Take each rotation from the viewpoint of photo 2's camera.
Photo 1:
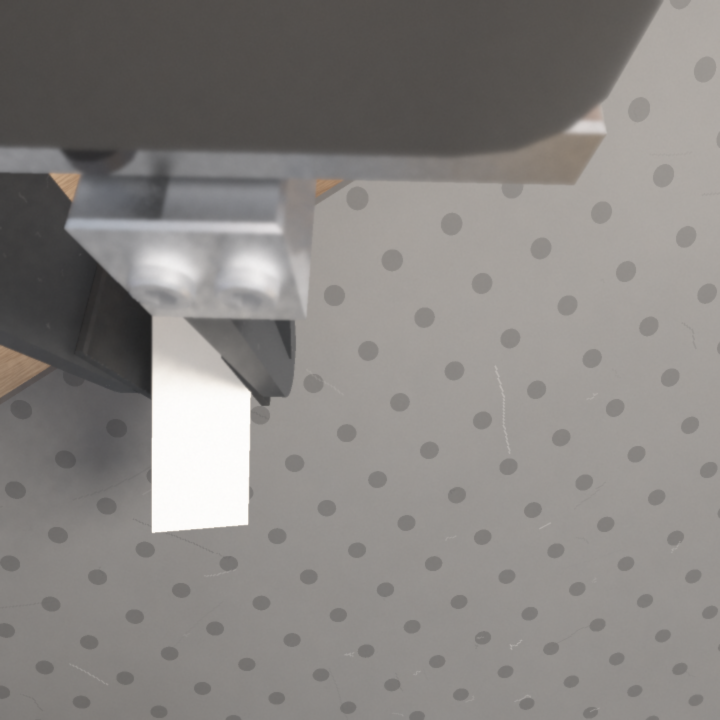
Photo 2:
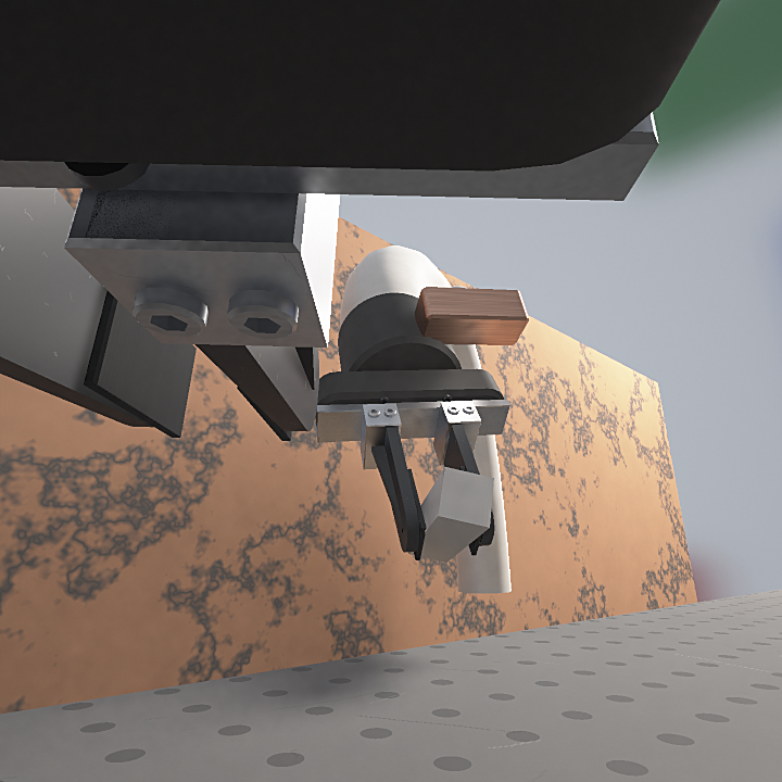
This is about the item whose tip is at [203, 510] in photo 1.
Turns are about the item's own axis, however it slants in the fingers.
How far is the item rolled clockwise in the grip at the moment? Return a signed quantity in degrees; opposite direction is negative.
17

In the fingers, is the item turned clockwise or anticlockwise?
clockwise

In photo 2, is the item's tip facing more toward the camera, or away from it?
toward
